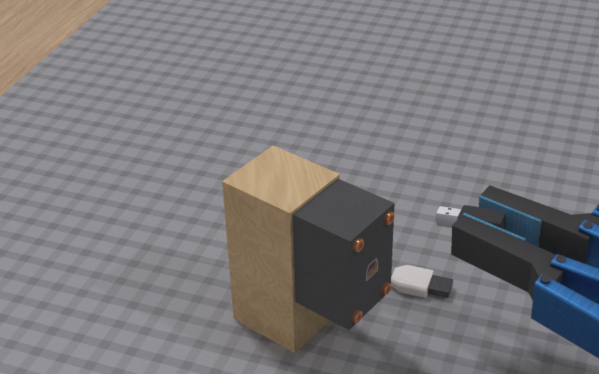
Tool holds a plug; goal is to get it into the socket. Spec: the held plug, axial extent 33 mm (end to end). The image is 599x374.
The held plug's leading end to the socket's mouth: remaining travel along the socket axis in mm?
9.8 mm
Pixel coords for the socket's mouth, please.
(372, 268)
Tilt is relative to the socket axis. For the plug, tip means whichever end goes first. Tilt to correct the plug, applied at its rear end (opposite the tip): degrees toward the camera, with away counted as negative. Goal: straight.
4°
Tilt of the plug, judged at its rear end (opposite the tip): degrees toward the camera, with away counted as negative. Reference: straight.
-4°
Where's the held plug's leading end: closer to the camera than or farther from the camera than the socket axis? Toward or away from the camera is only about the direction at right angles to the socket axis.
farther
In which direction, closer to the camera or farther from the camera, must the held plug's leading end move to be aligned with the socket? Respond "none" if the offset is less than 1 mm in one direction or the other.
closer
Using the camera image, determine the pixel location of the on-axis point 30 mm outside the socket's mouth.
(424, 293)
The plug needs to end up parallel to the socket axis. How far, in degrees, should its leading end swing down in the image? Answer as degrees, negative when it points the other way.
-14
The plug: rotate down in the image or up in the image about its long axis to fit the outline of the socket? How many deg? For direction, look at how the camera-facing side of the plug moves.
Hard to tell from this view: probably between 22° up and 8° down. A closer look or another angle would help.
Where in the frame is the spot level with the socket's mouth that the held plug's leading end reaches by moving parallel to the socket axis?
(421, 208)
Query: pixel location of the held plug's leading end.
(438, 215)
